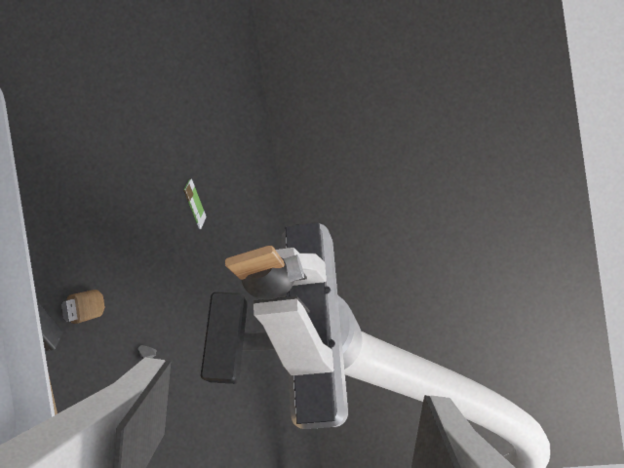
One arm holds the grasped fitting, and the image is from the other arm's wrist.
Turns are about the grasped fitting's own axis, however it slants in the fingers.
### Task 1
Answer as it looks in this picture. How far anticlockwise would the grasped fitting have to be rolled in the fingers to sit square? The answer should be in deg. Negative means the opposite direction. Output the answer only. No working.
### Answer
-10
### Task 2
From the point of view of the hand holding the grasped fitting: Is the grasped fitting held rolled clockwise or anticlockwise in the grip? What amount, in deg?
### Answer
Clockwise, 10 deg
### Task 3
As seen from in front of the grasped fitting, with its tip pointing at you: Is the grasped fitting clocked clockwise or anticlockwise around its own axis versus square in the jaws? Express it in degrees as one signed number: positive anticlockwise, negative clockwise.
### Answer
10
